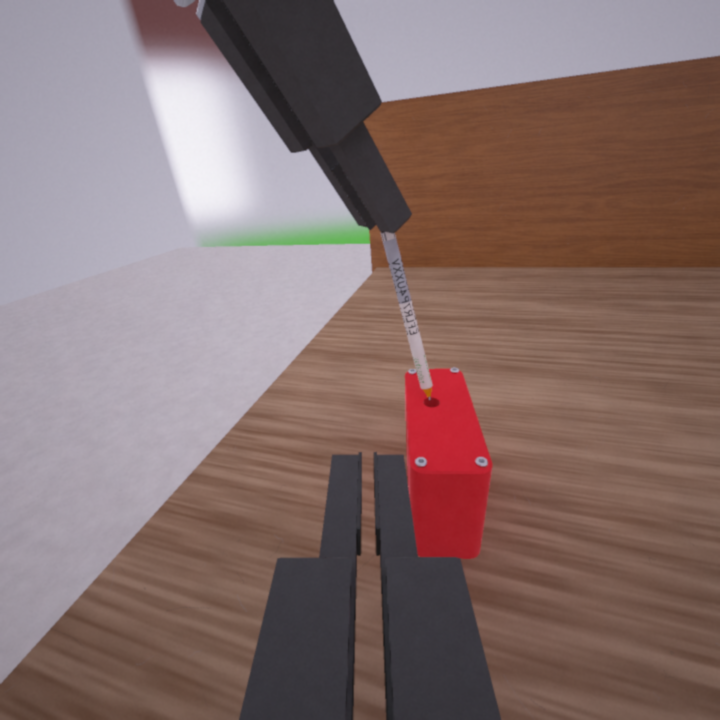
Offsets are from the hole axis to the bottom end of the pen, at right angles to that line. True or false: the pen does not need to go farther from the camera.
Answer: True

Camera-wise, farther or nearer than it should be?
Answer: Farther

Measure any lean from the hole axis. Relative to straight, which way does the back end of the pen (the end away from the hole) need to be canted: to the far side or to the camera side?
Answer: Camera side

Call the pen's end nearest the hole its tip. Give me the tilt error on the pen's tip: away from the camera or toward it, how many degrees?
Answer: Toward the camera, 10°

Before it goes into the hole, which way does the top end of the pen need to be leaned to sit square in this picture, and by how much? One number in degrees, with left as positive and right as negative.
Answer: -14°

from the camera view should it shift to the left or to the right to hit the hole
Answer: to the right

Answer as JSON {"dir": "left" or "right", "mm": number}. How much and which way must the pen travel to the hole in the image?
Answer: {"dir": "right", "mm": 0.9}

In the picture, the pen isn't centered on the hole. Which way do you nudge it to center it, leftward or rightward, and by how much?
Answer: Rightward, 0.9 mm
